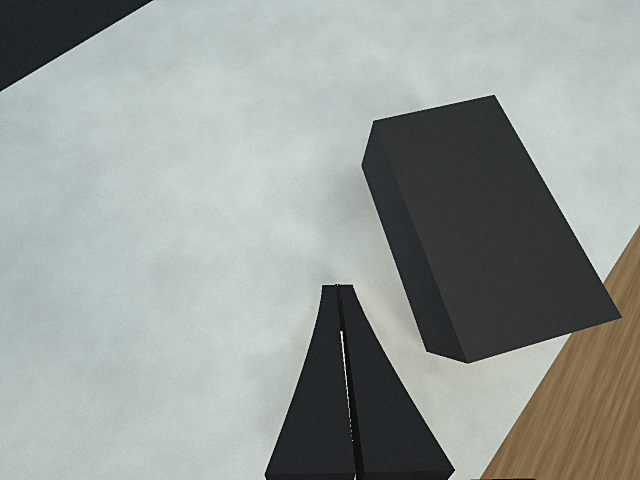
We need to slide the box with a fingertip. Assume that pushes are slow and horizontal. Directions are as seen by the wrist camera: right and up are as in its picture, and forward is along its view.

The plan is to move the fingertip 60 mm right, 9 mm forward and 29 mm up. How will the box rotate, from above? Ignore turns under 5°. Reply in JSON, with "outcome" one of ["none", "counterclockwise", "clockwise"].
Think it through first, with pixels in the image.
The push goes from [337, 288] to [439, 235].
In the image, it goes mostly right.
The center of mass is at [460, 223]. Projected to the push's height, it's at [450, 230].
The push's line passes through the center of mass.
Pushing right, through the center of mass, slides it with almost no turn.
Answer: {"outcome": "none"}
